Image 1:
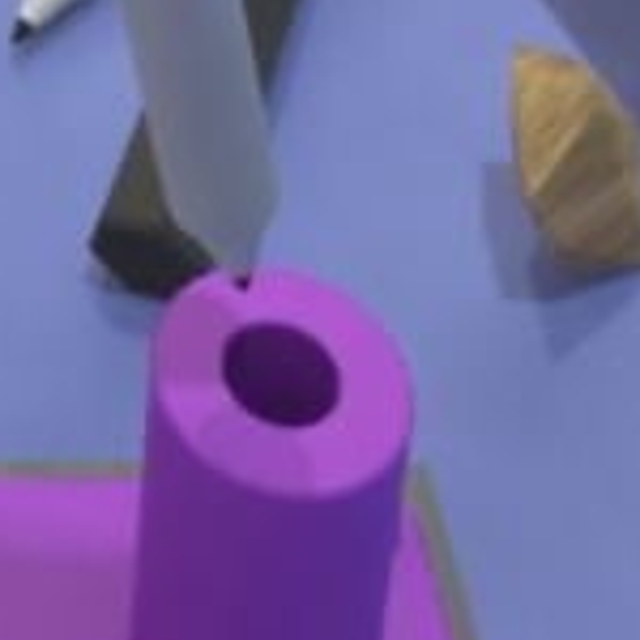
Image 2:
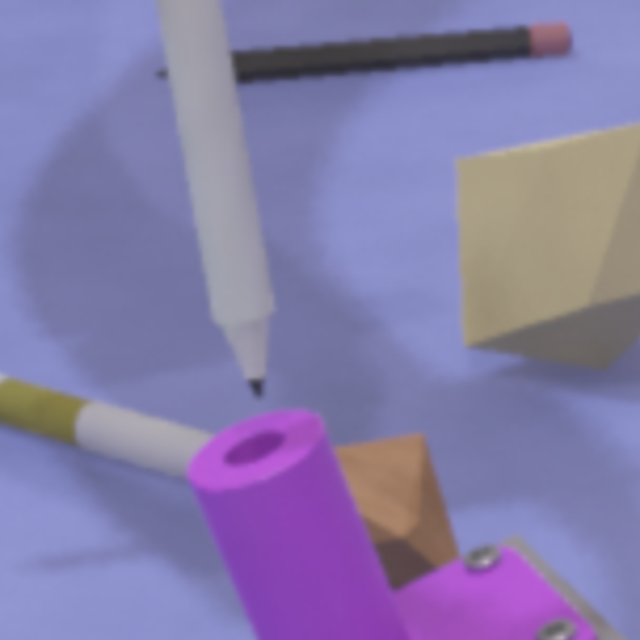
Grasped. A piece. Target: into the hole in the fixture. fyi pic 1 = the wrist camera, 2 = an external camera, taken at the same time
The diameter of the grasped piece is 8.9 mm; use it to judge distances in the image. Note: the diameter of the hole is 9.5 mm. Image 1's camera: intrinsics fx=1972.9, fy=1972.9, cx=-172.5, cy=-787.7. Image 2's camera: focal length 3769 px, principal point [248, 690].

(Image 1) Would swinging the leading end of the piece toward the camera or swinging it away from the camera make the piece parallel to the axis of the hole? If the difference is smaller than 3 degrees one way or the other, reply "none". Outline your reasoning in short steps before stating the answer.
Leading end at [243, 286]
20 mm back along its center line: [208, 128]
If it were straight, that would be at [261, 95]
The difference has a component of 37.0 px toward the camera
At about 9.82 px/mm, that's 37.0 / 9.82 = 3.8 mm
Its tail end leans asin(3.8 / 20) = 11° that way, so its leading end points away from the camera
=> Toward
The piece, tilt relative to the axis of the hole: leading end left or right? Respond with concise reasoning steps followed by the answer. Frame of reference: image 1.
Leading end at [243, 286]
20 mm back along its center line: [208, 128]
If it were straight, that would be at [261, 95]
The difference has a component of 49.1 px left
At about 13.44 px/mm, that's 49.1 / 13.44 = 3.7 mm
Its tail end leans asin(3.7 / 20) = 11° that way, so its leading end points right
=> Right
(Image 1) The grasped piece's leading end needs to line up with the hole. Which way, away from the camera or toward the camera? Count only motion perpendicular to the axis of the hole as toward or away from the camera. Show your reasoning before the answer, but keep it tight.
Image 1: leading end at [243, 286], hole at [280, 372]
Image 2: leading end at [259, 397], hole at [253, 447]
Let g be the gap along the axis, d the offset away from image 1's camera, and s the offset to the right in image 1
s ≈ -3.6 mm
In image 1 it looks 5.3 mm out along the axis: 0.64 g + 0.77 d + 0.01 s = 5.3
In image 2 it looks 6.2 mm out along the axis: 0.91 g - 0.41 d + 0.06 s = 6.2
Solving: g = 7.4 mm, d = 0.8 mm
=> Toward
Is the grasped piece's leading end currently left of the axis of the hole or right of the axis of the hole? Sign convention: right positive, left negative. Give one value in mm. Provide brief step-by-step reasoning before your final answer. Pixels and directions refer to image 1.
Leading end at [243, 286], hole at [280, 372]
Gap along the axis ≈ 7.4 mm
Pushed straight in, it lands at [237, 352]
Its miss has a component of 46.0 px left
Scale that way ≈ 12.74 px/mm
Offset = 46.0 / 12.74 = 3.6 mm
=> -3.6
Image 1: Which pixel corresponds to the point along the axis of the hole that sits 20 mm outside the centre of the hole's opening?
[300, 186]
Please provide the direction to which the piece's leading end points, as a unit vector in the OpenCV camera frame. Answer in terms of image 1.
[0.23, 0.85, 0.46]
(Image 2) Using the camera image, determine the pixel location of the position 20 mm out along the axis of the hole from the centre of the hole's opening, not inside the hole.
[204, 328]
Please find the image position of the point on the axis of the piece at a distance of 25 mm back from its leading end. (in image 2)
[228, 227]
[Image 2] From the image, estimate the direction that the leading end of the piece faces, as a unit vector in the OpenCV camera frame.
[0.17, 0.93, 0.31]
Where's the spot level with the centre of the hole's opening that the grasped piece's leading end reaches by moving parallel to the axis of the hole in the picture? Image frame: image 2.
[277, 441]
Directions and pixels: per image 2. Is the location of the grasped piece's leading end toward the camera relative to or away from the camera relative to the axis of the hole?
Toward
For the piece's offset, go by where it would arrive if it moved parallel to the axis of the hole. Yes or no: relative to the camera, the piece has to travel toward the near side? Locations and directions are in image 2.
No
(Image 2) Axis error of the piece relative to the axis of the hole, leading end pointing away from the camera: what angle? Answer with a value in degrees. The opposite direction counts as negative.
-10
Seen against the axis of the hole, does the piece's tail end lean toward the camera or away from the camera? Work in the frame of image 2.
Away
